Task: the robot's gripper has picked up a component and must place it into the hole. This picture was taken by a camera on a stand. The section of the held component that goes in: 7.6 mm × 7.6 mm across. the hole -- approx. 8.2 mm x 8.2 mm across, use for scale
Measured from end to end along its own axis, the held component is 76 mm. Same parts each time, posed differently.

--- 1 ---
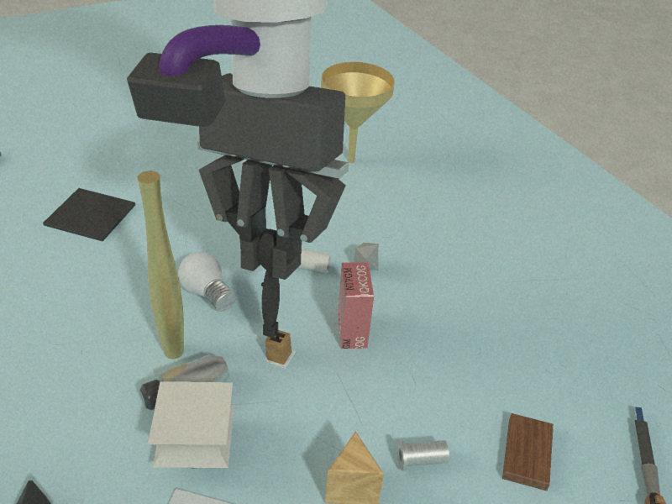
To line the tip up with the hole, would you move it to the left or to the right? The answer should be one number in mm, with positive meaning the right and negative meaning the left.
4.1

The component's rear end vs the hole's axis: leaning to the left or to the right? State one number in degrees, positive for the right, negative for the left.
6

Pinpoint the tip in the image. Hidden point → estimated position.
(270, 333)

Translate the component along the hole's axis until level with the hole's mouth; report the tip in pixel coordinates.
(271, 335)

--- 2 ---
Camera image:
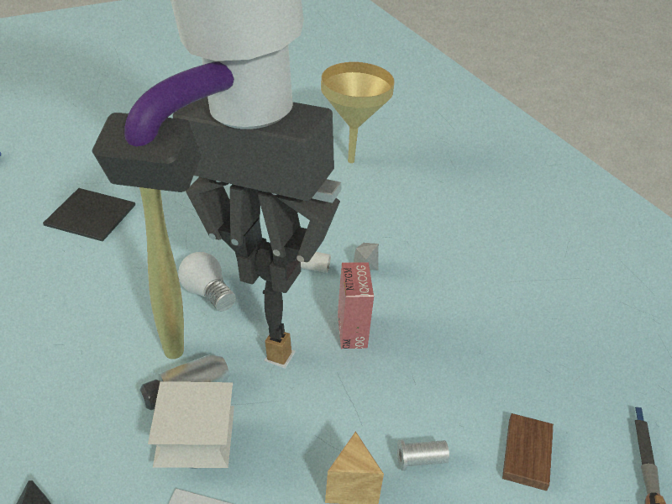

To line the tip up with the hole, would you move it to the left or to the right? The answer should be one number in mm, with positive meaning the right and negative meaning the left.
0.0

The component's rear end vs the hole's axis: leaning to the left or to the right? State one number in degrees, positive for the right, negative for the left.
0

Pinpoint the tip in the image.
(277, 334)

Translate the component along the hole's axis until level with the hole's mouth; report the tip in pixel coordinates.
(277, 337)

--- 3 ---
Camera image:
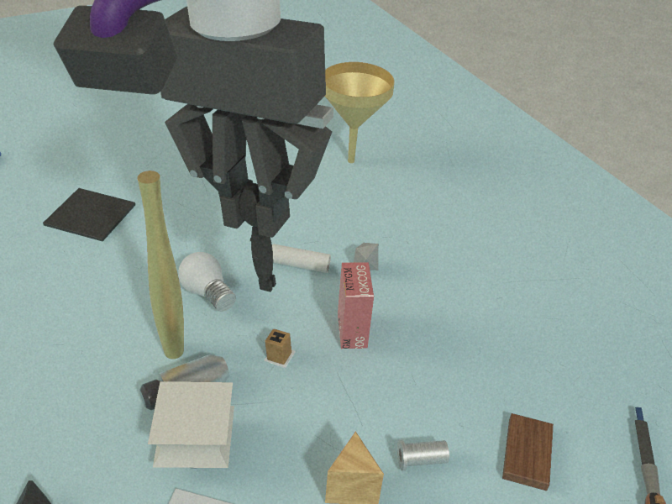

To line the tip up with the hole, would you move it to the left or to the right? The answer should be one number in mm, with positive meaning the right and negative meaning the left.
2.2

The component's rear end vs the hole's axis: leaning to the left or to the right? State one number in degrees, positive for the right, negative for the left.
-2

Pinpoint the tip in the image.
(268, 287)

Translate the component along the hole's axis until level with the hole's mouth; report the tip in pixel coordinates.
(274, 341)

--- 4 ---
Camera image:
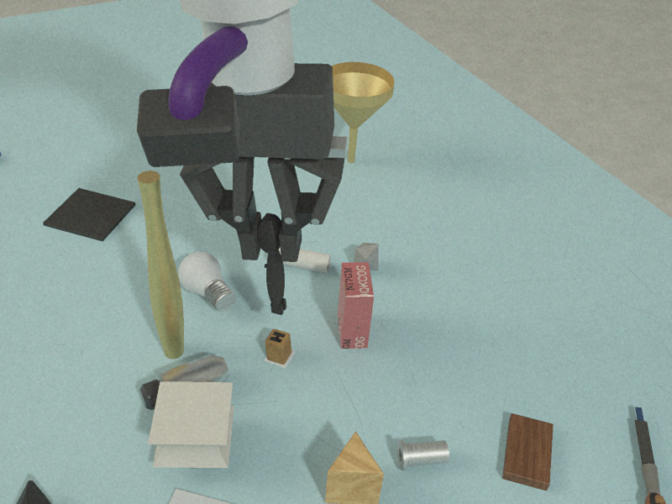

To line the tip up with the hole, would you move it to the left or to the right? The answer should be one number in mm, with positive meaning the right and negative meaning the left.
-3.1

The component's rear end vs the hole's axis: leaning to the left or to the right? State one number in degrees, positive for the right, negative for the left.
0

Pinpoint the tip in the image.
(279, 310)

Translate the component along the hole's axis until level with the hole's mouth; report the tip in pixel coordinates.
(281, 332)

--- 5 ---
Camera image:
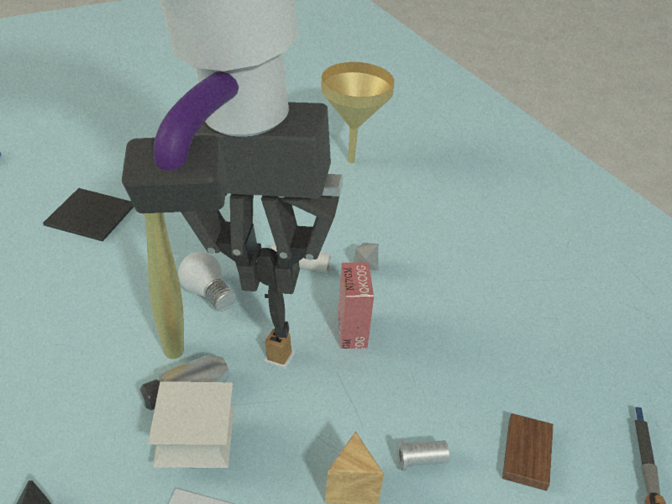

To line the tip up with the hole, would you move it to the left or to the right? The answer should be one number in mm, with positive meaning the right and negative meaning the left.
-3.8

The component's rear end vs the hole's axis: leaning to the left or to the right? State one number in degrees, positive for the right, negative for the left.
-4

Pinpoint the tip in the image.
(282, 333)

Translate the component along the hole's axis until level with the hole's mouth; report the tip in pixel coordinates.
(283, 337)

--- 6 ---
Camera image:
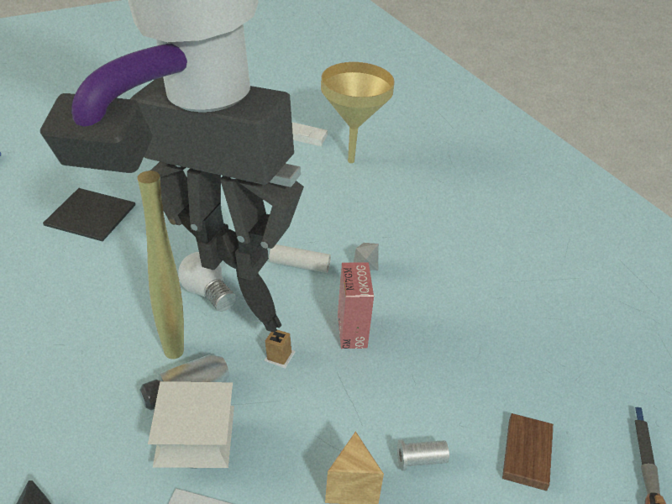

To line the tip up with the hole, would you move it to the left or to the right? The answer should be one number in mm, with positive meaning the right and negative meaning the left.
1.2

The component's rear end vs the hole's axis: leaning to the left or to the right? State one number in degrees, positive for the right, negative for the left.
-18

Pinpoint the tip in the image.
(274, 328)

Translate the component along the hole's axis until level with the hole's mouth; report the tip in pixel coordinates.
(276, 342)
